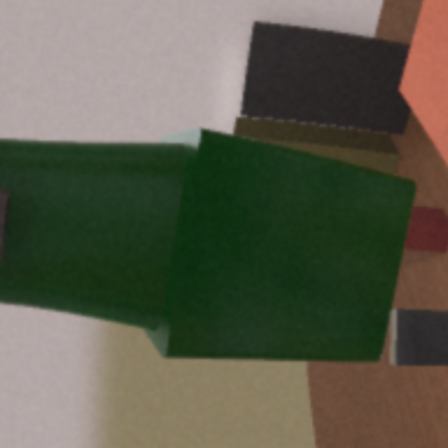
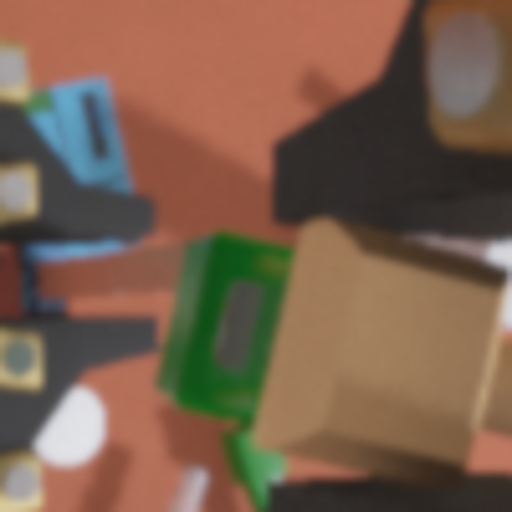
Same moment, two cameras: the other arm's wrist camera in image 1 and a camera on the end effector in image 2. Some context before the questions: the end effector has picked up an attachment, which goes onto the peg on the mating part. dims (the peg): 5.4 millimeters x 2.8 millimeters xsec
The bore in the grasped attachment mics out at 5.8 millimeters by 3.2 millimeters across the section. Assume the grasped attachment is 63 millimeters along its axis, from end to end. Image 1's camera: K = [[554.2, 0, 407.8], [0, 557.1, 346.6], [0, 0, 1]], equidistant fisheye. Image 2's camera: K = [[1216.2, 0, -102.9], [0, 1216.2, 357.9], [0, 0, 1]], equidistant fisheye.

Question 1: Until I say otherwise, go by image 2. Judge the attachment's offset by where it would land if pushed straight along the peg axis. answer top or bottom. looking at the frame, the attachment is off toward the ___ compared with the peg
bottom

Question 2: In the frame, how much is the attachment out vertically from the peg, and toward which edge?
7 mm, toward the bottom edge
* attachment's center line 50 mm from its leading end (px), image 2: (356, 350)
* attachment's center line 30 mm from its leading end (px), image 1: (23, 221)

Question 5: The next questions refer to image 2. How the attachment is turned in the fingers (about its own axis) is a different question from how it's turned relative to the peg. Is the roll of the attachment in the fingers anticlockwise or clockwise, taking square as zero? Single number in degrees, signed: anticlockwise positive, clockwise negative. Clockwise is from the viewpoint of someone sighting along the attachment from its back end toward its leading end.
-12.2

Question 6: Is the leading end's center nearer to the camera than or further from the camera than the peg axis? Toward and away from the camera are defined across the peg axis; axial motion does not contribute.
nearer

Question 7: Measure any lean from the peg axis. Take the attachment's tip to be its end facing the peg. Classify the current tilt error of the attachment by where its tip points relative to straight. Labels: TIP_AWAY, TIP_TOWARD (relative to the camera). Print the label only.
TIP_AWAY
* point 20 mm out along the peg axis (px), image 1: (187, 331)
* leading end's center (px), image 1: (358, 260)

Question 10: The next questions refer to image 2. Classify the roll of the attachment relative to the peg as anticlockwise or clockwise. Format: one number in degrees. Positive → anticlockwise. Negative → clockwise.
-14.7

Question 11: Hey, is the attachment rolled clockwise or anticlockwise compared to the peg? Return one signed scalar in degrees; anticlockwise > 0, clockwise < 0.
-14.7
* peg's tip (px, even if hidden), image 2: (221, 263)
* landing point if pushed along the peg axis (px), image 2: (211, 330)
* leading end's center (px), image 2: (232, 330)
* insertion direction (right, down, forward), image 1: [0.97, 0.02, 0.23]

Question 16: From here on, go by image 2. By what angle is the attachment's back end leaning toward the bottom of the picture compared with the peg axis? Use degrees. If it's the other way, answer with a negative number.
0.3
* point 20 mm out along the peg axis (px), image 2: (342, 252)
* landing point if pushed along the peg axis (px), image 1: (398, 262)
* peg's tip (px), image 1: (393, 337)
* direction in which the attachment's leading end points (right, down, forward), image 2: [0.12, -0.05, 0.99]
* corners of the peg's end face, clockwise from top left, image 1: (391, 309), (396, 308), (395, 365), (389, 363)

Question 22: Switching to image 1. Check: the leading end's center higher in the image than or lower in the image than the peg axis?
higher

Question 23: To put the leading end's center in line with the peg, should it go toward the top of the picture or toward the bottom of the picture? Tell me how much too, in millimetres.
down, 7 mm
